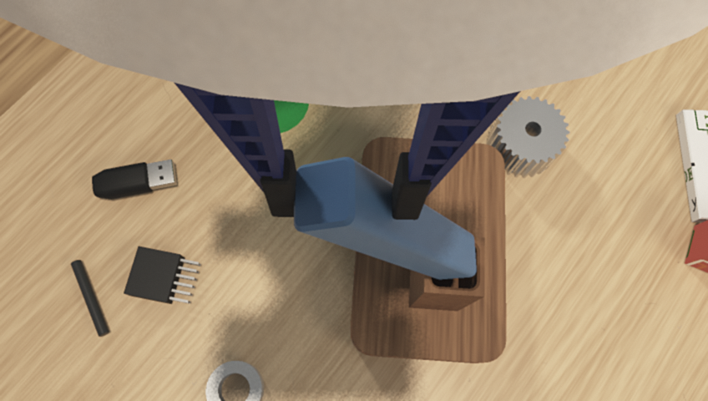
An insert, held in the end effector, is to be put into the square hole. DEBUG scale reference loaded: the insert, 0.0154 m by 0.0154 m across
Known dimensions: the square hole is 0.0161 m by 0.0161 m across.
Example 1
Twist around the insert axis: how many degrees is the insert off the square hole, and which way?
4°, counterclockwise

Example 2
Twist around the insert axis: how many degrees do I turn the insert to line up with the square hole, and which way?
4°, clockwise

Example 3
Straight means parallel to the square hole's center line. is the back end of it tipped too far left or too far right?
left

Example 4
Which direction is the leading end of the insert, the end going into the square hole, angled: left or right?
right

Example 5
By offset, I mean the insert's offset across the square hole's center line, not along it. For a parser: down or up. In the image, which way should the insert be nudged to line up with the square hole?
down

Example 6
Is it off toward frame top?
Yes

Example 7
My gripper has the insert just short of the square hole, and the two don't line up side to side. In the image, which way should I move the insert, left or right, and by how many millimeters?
Right, 0.6 mm

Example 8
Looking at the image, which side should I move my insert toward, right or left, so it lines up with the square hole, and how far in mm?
Right, 0.6 mm

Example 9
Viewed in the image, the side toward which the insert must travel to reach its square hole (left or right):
Right
